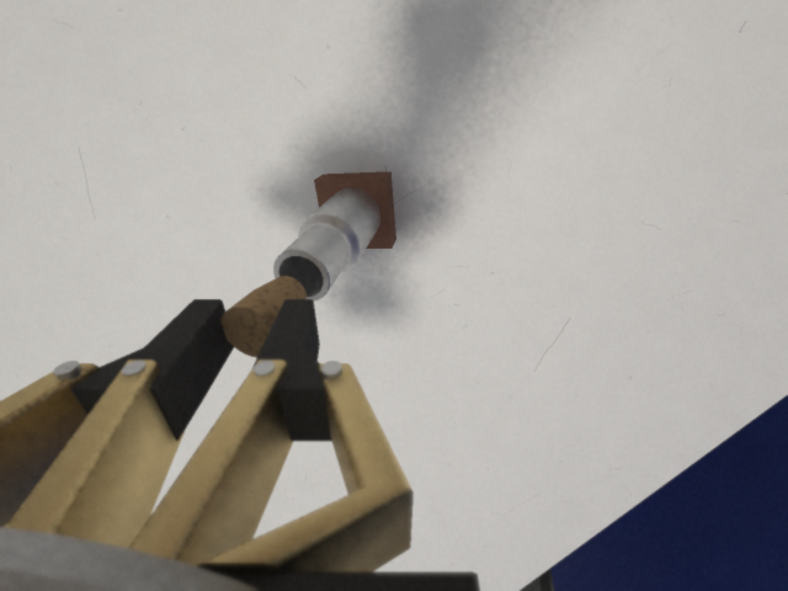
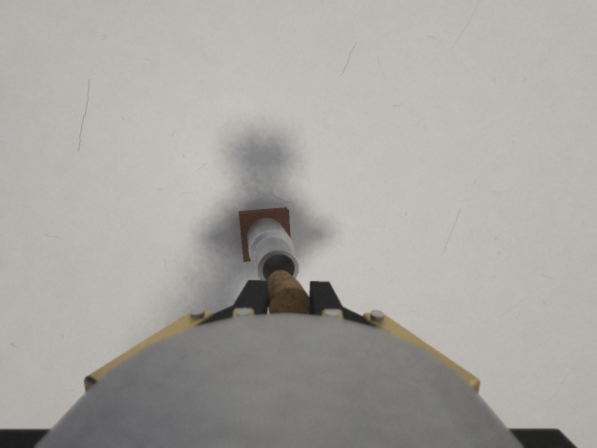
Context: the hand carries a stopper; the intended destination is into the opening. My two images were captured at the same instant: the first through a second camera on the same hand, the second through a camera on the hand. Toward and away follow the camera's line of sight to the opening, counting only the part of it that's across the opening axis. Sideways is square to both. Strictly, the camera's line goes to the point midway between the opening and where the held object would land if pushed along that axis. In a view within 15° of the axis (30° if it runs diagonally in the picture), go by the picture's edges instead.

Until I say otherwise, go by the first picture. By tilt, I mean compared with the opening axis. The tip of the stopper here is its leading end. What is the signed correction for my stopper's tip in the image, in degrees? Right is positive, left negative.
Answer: -2°
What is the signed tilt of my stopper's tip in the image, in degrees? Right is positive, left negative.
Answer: 2°
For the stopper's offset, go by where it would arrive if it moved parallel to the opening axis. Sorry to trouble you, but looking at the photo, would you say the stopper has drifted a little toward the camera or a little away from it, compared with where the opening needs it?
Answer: toward
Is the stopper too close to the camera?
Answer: Yes.
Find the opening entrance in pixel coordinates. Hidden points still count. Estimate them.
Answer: (301, 277)
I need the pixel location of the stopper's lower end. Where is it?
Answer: (289, 292)
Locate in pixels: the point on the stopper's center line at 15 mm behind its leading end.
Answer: (267, 314)
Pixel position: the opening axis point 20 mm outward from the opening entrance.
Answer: (278, 303)
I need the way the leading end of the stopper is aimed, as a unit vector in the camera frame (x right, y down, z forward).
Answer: [0.22, -0.49, 0.84]
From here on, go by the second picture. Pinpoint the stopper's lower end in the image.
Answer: (279, 282)
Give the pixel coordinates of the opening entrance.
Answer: (278, 269)
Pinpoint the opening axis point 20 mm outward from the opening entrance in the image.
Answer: (284, 284)
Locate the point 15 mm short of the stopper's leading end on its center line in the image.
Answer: (285, 295)
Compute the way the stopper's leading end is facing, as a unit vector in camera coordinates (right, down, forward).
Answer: [-0.25, -0.23, 0.94]
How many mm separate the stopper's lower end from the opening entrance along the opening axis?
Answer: 14.0 mm
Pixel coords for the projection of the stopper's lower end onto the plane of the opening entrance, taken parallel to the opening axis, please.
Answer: (276, 271)
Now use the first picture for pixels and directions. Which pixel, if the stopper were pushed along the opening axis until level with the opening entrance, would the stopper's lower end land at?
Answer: (304, 274)
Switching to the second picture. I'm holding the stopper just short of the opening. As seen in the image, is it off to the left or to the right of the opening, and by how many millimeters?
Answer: To the left, 1.9 mm
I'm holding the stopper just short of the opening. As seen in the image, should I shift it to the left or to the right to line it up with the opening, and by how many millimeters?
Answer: To the right, 1.9 mm
